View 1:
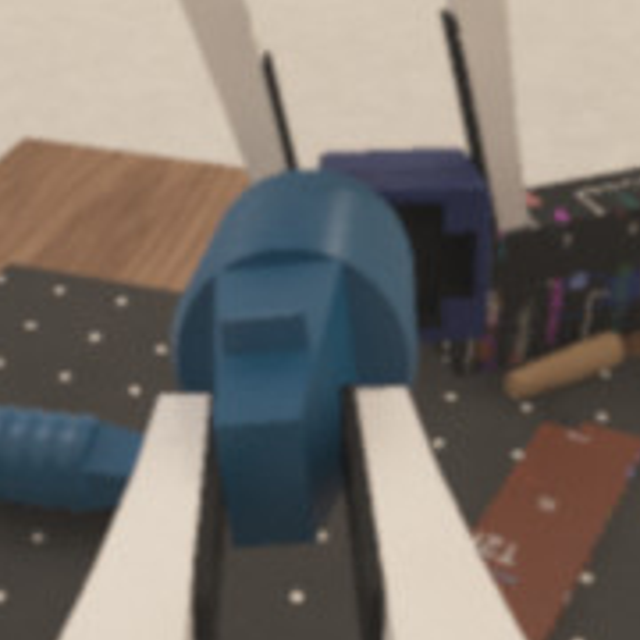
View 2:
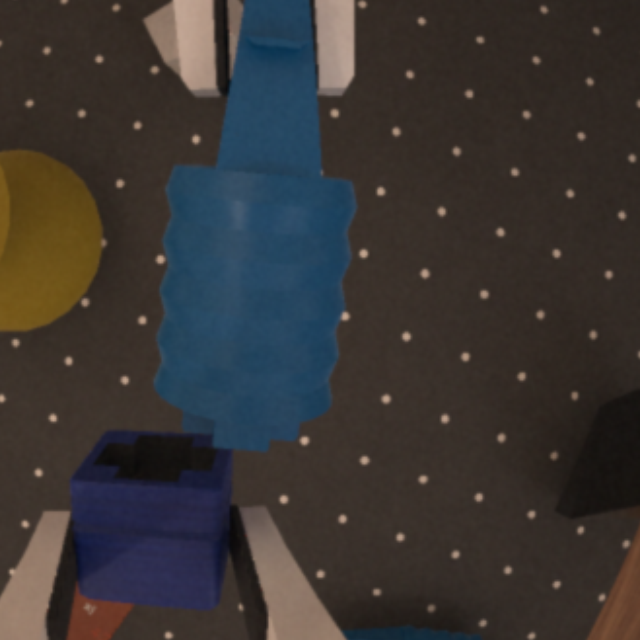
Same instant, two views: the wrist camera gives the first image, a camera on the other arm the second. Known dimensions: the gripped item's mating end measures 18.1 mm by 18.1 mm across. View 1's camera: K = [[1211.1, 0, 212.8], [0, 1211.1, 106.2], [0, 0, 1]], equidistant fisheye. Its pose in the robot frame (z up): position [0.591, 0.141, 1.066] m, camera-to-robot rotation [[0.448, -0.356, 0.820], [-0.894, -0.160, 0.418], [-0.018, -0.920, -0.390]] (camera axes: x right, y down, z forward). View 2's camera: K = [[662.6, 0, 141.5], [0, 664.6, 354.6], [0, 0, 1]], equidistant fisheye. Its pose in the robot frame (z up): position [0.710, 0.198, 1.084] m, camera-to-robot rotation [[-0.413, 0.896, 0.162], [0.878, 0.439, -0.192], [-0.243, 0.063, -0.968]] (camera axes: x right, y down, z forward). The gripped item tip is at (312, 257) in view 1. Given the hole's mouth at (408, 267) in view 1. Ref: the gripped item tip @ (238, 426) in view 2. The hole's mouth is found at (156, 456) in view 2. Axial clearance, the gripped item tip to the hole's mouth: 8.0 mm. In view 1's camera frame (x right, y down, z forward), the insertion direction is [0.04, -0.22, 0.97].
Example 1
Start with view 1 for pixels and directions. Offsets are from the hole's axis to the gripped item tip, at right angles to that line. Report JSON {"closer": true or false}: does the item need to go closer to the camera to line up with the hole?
{"closer": false}
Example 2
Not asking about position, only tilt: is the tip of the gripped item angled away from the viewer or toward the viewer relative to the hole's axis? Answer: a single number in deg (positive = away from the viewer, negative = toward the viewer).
4
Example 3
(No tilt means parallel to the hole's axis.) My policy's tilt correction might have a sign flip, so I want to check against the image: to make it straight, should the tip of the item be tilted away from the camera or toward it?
The tip should be tilted toward the camera.
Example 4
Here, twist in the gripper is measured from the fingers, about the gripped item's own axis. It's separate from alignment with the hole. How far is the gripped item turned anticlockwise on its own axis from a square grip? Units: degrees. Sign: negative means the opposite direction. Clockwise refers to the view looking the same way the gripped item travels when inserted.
5
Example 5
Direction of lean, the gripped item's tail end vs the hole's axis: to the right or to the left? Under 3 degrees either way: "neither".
left
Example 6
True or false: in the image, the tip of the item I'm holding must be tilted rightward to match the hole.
False
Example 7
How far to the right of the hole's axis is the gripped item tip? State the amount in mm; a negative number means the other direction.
-13.4
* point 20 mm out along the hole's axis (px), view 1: (424, 319)
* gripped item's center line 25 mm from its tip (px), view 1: (300, 317)
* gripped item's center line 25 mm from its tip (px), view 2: (254, 272)
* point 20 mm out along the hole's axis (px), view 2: (153, 344)
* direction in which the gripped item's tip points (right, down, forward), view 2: [-0.05, 0.95, 0.31]
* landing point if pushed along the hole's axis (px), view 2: (238, 472)
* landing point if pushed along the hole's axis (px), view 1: (310, 239)
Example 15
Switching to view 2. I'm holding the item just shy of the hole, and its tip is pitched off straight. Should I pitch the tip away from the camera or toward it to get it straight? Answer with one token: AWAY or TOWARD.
TOWARD
